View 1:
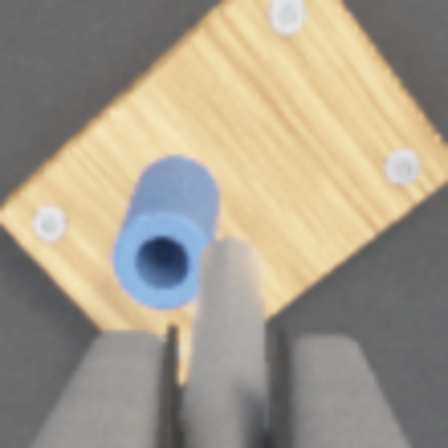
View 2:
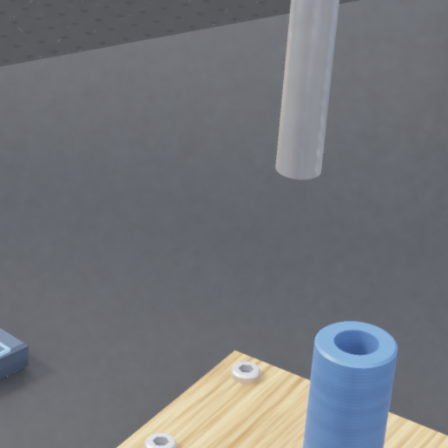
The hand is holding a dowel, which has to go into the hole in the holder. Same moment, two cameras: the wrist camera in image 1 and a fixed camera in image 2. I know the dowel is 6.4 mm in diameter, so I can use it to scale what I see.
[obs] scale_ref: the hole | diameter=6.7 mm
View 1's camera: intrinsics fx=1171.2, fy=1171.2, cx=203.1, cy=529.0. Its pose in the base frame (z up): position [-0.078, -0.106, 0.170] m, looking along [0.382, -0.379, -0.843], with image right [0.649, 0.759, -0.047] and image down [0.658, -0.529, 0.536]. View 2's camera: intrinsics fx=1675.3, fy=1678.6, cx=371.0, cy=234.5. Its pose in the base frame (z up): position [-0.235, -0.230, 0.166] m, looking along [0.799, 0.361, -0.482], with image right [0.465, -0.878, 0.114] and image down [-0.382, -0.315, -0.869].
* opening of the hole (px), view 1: (162, 263)
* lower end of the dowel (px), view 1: (230, 268)
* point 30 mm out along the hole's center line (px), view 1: (138, 368)
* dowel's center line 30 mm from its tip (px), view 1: (225, 405)
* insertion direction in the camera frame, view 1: [0.05, -0.54, 0.84]
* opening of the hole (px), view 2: (356, 342)
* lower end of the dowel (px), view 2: (298, 169)
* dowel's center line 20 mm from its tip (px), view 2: (311, 36)
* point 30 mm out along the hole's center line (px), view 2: (380, 157)
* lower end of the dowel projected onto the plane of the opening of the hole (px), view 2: (283, 316)
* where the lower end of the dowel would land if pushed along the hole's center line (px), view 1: (236, 195)
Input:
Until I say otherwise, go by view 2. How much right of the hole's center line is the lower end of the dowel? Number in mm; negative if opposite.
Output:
-11.1
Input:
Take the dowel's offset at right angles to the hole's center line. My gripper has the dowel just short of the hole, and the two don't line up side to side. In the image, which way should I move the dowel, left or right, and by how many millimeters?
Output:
Right, 11.1 mm
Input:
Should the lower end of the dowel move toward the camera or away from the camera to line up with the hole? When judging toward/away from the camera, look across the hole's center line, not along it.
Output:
toward
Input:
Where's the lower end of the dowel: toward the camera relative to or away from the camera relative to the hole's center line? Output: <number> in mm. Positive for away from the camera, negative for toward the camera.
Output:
+4.7
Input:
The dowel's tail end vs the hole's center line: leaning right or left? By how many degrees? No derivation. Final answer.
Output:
0°
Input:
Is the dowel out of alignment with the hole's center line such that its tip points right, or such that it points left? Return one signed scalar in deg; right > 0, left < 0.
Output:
0
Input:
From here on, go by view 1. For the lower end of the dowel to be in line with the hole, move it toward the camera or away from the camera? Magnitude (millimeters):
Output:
away, 9.6 mm
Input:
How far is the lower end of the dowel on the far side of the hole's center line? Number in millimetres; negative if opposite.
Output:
-9.6
